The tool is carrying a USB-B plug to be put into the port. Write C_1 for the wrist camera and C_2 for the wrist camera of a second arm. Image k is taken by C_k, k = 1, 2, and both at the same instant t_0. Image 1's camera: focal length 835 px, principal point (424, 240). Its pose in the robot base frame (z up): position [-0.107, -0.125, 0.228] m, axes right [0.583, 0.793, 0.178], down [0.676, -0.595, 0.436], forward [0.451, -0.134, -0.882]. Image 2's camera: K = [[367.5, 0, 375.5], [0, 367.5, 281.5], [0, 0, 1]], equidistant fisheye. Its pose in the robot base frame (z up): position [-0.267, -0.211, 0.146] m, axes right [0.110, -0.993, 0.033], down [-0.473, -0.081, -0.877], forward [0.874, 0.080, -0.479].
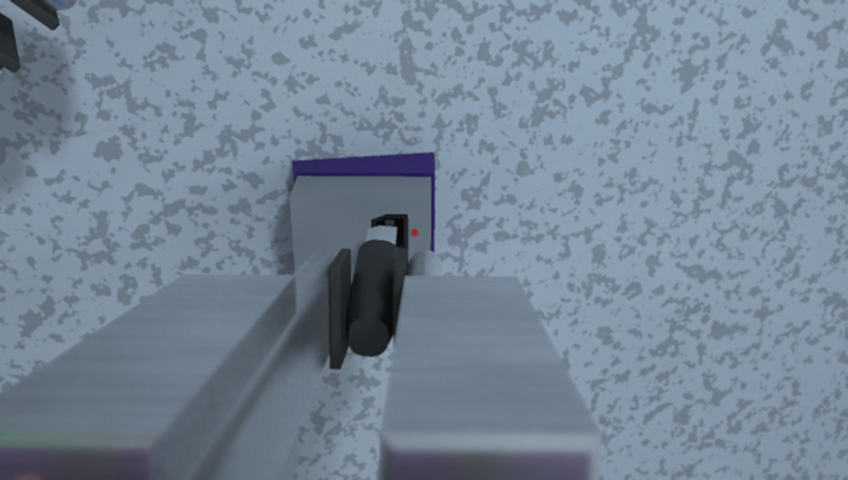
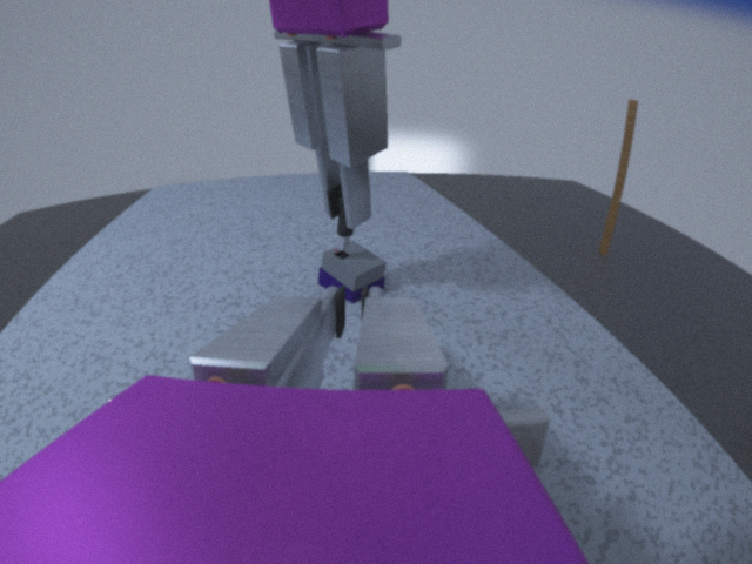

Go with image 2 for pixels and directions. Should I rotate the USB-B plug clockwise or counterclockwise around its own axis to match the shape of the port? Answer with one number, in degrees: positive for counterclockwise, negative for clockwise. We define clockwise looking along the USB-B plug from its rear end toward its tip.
5
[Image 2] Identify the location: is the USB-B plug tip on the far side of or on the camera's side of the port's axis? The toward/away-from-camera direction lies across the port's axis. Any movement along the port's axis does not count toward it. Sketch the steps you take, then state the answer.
Image 2: tip at (342, 247), port at (342, 254)
Image 1: tip at (381, 239), port at (389, 232)
Let g be the gap along the axis, d the offset away from image 2's camera, and s the offset to the right in image 2
s ≈ -0.1 mm
In image 2 it looks 5.8 mm out along the axis: 0.85 g + 0.53 d = 5.8
In image 1 it looks -1.9 mm across the axis (right is positive): 0.77 d - 0.64 s = -1.9
Solving: g = 8.4 mm, d = -2.6 mm
So: Camera's side
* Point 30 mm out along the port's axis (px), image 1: (383, 287)
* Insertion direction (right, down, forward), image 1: [0.01, -0.44, 0.90]
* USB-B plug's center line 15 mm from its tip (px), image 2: (345, 229)
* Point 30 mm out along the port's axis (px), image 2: (347, 220)
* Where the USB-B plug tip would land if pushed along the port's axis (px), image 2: (341, 256)
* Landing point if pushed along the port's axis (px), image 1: (383, 225)
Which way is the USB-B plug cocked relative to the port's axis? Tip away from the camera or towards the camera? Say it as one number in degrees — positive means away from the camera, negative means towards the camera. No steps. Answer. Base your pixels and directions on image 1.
0
